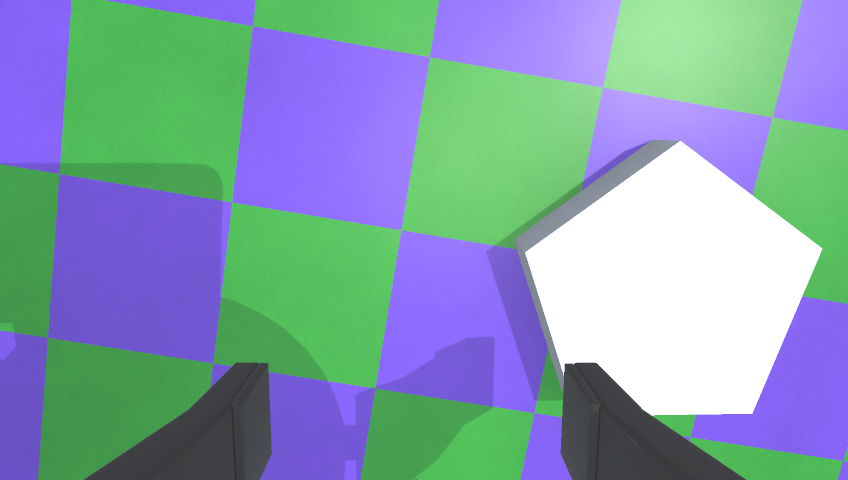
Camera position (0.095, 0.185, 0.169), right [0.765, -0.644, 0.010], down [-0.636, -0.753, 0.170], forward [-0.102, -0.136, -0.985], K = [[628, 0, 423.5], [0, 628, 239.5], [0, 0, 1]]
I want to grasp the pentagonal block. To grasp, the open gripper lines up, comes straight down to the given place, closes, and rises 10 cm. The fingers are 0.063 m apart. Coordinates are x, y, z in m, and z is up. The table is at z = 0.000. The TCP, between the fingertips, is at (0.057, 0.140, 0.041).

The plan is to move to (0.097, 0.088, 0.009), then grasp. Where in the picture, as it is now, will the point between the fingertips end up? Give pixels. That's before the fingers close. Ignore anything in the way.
(651, 402)

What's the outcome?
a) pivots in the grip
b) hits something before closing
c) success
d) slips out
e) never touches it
c

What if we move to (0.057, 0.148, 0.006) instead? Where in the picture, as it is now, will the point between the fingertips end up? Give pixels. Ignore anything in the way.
(396, 330)

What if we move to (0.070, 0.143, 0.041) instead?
(453, 360)
